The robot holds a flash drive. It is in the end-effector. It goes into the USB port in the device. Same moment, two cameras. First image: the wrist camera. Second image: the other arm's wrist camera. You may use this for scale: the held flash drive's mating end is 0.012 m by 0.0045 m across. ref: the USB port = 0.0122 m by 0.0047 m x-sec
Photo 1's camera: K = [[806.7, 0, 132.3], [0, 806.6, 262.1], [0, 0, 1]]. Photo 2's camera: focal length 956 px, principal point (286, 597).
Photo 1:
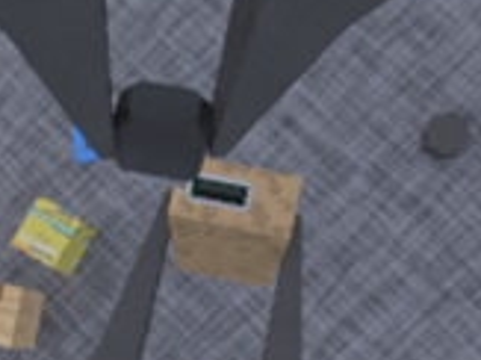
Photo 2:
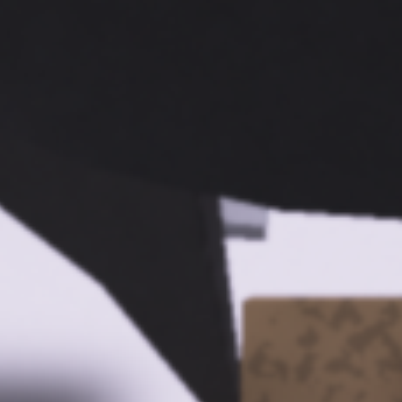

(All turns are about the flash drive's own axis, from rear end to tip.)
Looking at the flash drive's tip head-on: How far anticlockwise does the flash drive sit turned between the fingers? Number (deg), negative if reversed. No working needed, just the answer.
12
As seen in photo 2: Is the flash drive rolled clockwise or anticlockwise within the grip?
anticlockwise
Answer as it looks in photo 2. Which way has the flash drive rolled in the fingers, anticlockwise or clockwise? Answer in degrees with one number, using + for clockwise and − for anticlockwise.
-12
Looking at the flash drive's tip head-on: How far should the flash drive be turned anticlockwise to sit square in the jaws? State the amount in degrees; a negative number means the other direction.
-12
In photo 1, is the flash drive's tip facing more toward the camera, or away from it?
away
